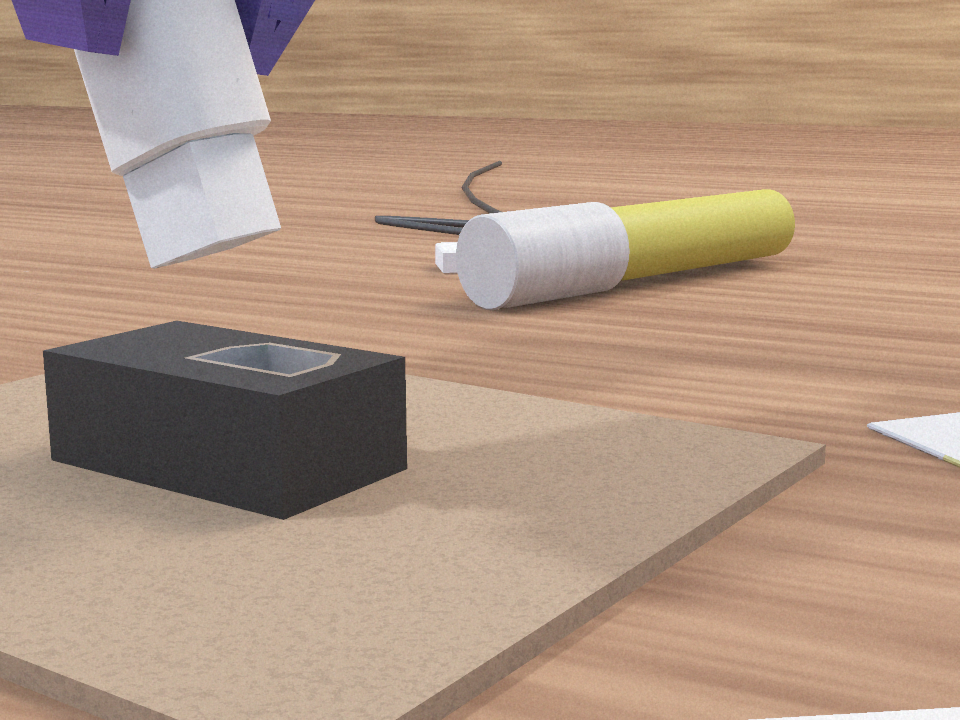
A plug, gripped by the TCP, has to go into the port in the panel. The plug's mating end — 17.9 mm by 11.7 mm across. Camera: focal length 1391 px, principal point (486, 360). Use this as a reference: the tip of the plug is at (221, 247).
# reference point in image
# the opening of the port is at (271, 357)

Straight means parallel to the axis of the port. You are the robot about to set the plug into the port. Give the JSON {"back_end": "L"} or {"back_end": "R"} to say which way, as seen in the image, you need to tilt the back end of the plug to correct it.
{"back_end": "R"}

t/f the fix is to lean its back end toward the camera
true

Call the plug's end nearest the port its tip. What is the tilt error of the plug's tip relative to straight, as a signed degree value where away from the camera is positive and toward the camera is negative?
-12°

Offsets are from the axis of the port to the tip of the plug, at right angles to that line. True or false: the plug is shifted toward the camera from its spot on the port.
True

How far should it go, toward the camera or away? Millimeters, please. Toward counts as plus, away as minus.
-10.8 mm

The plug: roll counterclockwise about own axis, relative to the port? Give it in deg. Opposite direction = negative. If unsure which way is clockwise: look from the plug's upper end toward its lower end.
-11
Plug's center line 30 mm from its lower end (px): (154, 30)
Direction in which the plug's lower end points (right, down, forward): [0.28, 0.96, 0.07]
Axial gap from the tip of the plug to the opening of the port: 17.9 mm
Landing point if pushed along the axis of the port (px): (227, 377)
